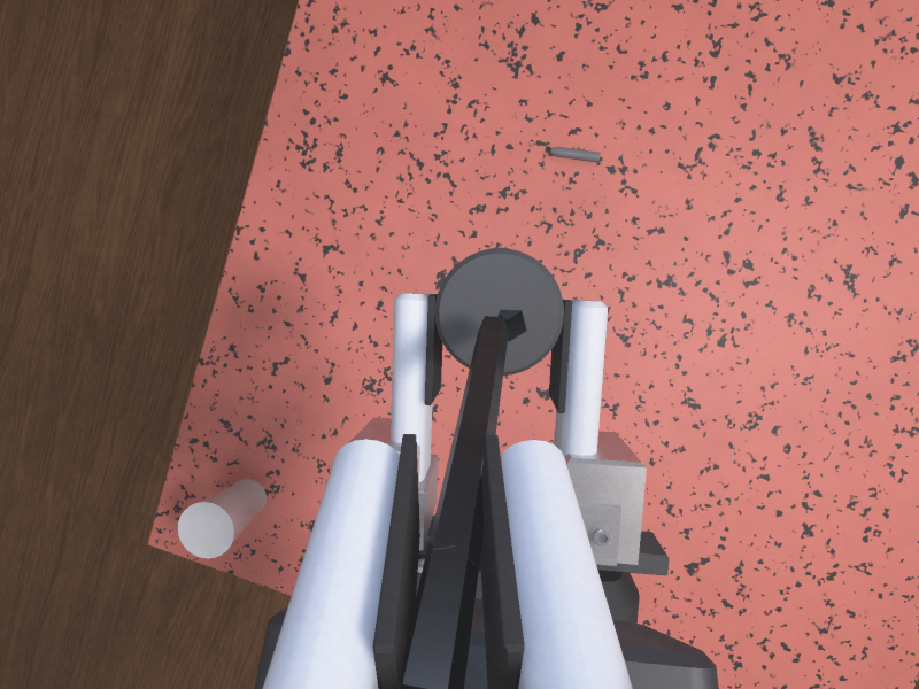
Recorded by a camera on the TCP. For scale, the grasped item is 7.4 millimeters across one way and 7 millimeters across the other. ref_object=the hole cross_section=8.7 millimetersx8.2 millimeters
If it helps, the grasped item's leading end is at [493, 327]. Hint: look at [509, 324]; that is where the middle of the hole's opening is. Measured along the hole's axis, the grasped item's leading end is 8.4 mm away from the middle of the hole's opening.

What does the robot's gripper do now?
Tilt the grasped item's back end 4.2° right and 19.9° up in the image, pivoting on its tip. Shift the grasped item 4.1 mm right and 0.5 mm down in the image. Then guide it straight in.

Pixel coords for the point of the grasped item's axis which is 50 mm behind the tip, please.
[464, 488]

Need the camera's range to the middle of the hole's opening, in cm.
12.4 cm

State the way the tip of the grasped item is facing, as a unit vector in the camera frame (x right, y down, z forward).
[0.15, -0.52, 0.84]

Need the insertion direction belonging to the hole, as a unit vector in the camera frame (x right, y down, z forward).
[0.08, -0.20, 0.98]

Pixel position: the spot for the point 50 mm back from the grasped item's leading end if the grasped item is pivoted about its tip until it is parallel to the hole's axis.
[489, 388]

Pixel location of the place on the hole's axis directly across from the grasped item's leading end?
[510, 330]

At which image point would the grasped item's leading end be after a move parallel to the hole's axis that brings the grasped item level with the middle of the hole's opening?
[494, 322]
